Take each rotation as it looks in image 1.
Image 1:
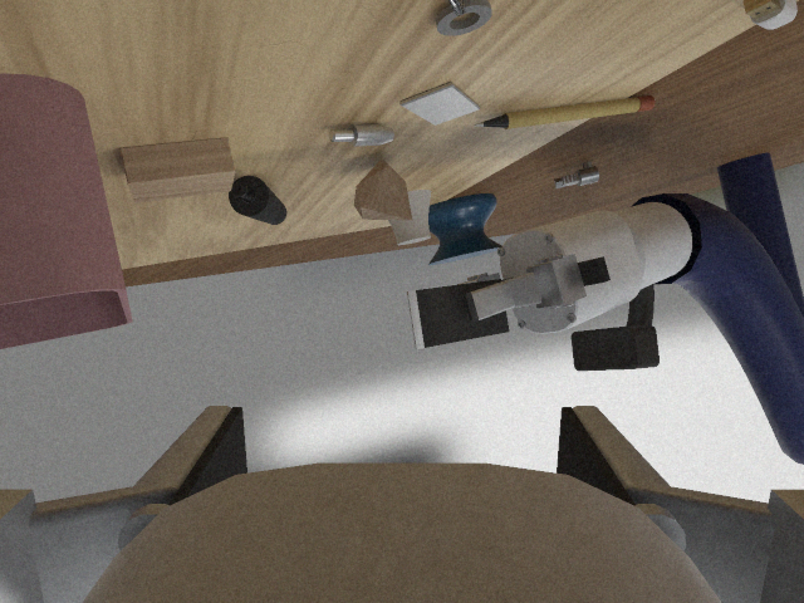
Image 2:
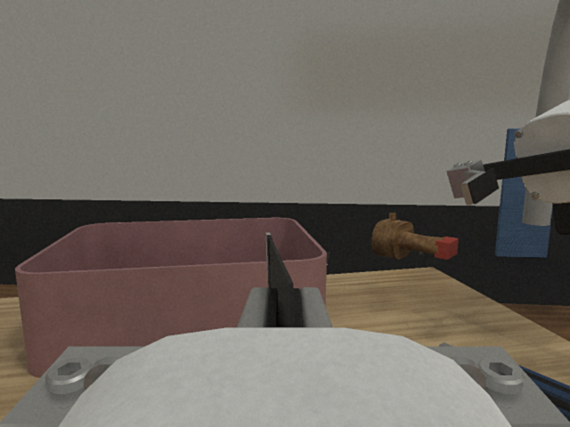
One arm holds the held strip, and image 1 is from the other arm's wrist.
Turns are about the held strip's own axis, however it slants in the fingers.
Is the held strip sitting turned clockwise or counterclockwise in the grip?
Clockwise

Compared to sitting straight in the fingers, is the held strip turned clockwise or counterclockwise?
Clockwise
